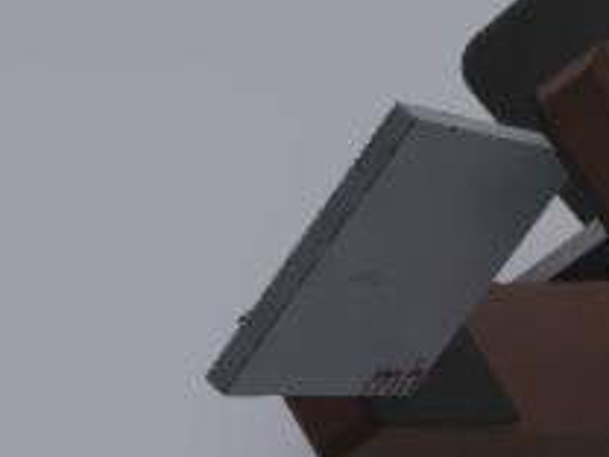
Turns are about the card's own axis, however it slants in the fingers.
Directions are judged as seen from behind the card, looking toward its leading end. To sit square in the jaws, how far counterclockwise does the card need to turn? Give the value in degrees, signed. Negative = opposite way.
18
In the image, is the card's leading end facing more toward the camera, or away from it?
toward
